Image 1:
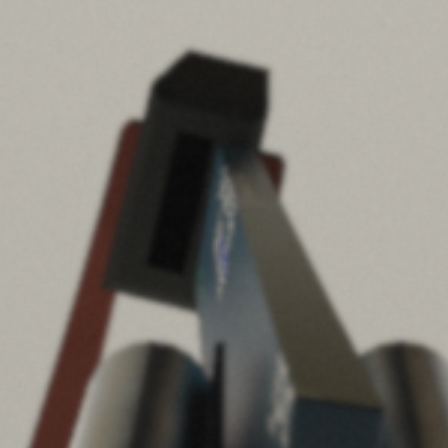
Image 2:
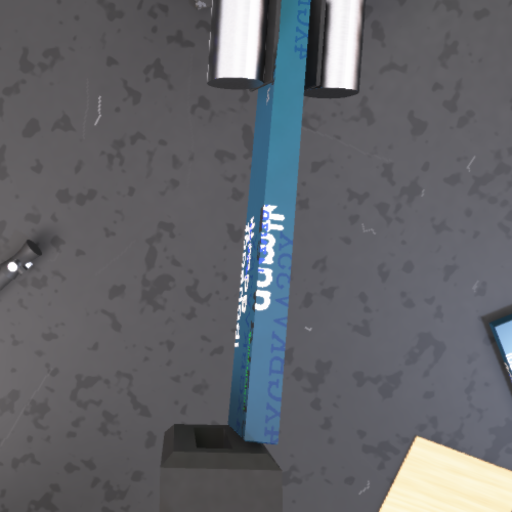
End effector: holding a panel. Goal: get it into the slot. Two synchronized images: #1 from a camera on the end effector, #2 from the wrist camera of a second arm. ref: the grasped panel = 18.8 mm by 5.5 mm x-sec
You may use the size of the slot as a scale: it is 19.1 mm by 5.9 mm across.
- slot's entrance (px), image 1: [180, 201]
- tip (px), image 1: [225, 216]
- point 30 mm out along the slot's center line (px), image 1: [156, 261]
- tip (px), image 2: [250, 434]
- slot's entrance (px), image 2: [211, 437]
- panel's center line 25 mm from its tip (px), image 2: [262, 293]
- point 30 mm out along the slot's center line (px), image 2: [212, 268]
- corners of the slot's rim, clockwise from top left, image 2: [193, 427], [223, 428], [232, 448], [196, 448]
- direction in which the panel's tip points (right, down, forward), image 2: [-0.12, 0.97, -0.21]
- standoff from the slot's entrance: 0.7 mm
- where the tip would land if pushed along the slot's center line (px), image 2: [250, 438]
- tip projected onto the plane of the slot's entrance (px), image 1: [226, 214]
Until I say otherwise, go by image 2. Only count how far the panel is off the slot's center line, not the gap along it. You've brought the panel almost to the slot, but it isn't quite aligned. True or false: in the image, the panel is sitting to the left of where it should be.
False
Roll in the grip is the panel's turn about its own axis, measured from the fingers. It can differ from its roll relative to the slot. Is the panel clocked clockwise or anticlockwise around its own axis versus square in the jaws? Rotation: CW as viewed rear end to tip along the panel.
clockwise
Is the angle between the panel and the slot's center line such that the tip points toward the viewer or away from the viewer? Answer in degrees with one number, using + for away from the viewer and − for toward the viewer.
-3
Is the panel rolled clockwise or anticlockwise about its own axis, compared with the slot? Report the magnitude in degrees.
anticlockwise, 3°
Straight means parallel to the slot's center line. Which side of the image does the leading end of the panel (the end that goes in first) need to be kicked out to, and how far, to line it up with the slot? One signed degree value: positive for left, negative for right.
-5°
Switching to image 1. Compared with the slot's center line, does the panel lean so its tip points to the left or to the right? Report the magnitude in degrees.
left, 6°
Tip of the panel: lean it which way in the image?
Right
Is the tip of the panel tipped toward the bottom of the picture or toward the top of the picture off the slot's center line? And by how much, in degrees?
down, 1°
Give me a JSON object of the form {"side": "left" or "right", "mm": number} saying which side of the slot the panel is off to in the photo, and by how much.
{"side": "right", "mm": 6.7}
